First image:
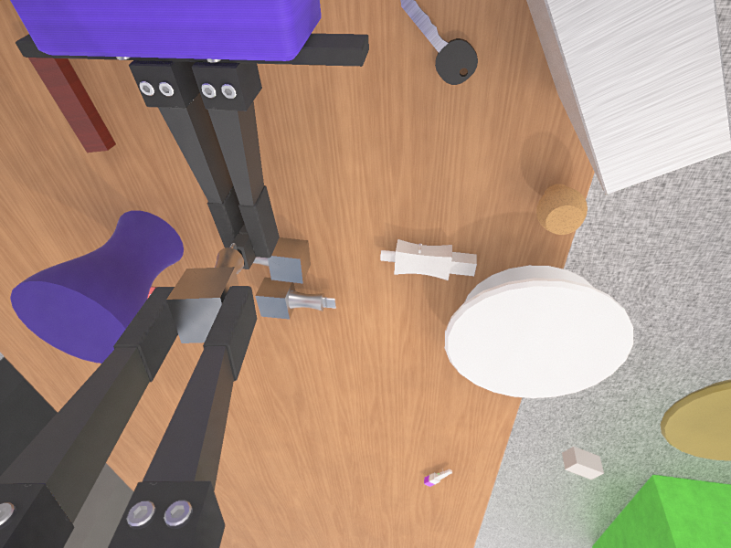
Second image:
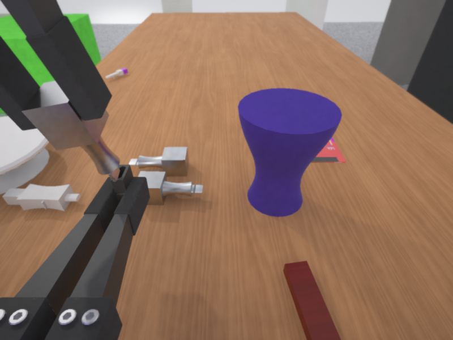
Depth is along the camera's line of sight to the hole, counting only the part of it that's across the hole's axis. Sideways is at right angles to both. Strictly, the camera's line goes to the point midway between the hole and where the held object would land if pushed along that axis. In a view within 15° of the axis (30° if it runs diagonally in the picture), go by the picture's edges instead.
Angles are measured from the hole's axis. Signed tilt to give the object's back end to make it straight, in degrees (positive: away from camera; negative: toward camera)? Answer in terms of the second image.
+3°
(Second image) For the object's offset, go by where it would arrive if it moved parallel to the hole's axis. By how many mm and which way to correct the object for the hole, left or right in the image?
3 mm right
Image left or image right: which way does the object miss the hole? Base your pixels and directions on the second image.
Image left
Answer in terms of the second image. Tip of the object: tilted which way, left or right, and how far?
13° to the right
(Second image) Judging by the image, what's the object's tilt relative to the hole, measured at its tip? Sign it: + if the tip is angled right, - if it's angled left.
13°
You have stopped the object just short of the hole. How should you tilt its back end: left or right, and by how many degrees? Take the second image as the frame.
Right, 13°
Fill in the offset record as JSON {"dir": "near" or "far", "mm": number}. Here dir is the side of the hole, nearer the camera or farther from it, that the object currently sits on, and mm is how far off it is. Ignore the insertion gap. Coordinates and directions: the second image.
{"dir": "near", "mm": 5}
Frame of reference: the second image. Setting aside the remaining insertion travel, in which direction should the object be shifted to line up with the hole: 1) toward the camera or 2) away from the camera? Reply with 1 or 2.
2
